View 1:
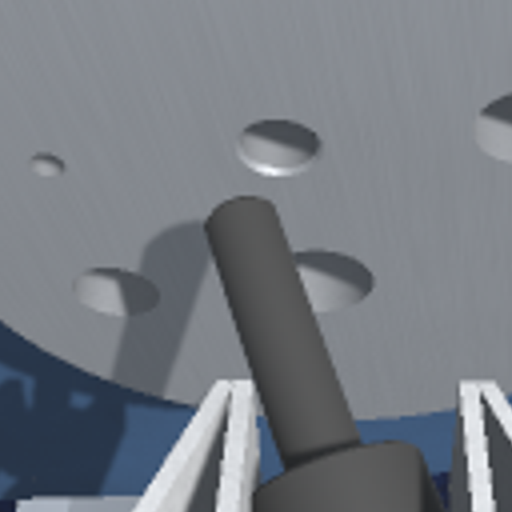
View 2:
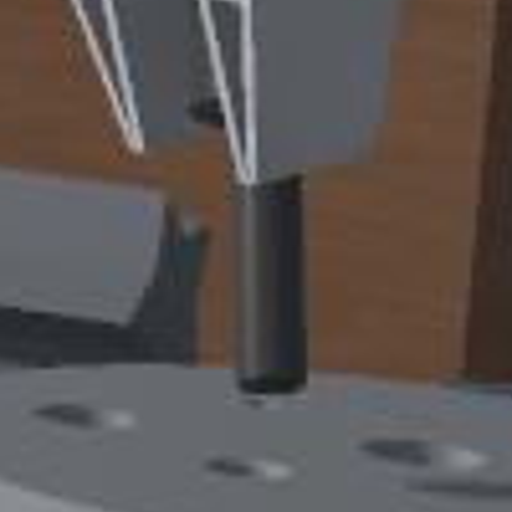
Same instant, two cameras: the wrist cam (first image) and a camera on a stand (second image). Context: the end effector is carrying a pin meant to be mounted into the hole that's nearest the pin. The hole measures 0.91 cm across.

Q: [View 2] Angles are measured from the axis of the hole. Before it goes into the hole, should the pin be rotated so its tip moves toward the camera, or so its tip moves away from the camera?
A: It should be rotated so its tip moves away from the camera.

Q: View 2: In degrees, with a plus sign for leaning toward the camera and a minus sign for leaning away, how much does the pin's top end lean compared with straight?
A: -20°

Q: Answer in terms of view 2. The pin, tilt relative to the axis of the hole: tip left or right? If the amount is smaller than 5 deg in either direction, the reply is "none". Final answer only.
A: right

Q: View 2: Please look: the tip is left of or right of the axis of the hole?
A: right

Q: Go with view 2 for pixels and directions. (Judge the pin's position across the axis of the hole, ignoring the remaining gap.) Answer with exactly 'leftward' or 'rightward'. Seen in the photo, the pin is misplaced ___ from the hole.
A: rightward

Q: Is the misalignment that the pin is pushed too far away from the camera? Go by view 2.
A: No

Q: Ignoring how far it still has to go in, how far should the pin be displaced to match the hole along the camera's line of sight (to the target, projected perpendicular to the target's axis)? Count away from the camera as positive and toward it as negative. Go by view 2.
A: +3.7 mm
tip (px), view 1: [237, 212]
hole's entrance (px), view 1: [278, 148]
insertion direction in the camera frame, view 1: [0.01, -0.72, 0.69]
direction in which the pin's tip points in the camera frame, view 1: [-0.33, -0.75, 0.58]
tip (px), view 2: [271, 390]
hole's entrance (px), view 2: [247, 468]
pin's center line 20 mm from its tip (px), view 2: [267, 218]
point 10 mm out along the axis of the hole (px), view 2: [256, 382]
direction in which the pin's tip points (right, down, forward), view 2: [0.01, 0.94, -0.34]
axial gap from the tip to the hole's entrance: 9.9 mm
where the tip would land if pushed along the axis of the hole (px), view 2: [263, 476]
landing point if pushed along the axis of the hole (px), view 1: [243, 144]

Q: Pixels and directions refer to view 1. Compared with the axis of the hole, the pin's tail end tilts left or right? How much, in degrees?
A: right, 20 deg

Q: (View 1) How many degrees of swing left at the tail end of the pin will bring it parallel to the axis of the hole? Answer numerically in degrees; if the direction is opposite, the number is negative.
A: 20

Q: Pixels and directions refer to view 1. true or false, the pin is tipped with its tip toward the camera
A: true
